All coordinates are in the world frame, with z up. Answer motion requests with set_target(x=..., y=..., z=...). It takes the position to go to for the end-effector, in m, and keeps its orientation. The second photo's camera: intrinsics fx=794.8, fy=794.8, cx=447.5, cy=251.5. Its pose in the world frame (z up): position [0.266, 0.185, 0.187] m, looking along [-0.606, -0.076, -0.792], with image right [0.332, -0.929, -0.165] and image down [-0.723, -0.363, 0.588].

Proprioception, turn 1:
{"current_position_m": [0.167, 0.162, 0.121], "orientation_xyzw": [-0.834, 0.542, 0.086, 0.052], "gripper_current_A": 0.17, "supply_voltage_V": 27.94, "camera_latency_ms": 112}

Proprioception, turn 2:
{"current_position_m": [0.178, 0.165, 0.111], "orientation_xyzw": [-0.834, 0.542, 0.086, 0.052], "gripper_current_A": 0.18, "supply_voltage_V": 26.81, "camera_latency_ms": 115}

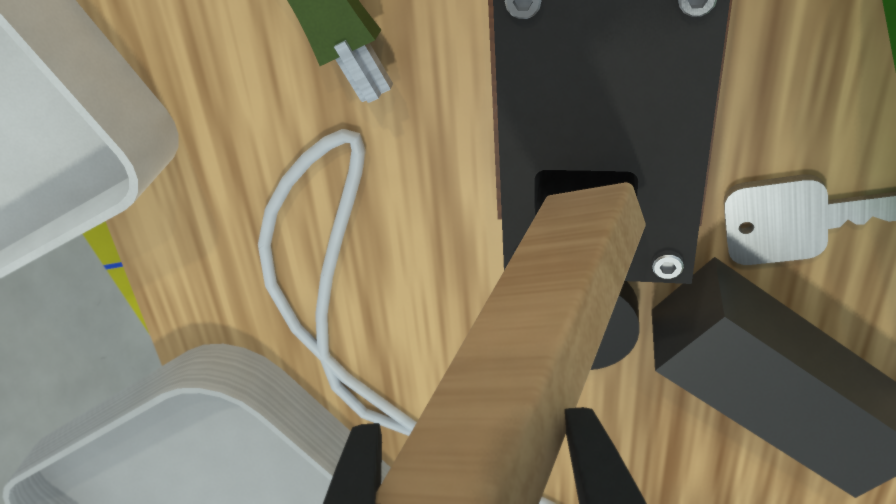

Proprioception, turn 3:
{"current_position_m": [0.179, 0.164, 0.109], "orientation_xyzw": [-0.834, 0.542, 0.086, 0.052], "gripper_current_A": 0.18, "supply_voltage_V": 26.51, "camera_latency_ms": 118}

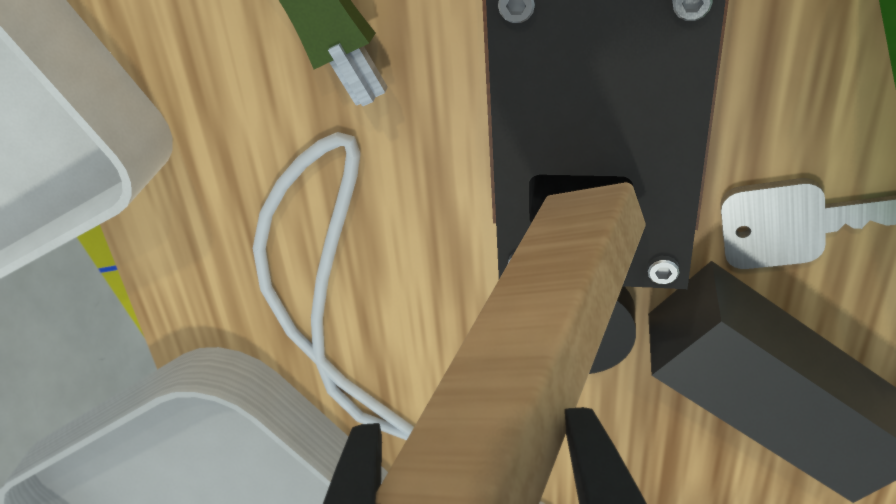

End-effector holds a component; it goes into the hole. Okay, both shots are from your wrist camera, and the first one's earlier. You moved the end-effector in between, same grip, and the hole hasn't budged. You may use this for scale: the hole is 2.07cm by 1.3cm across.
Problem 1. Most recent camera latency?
118 ms
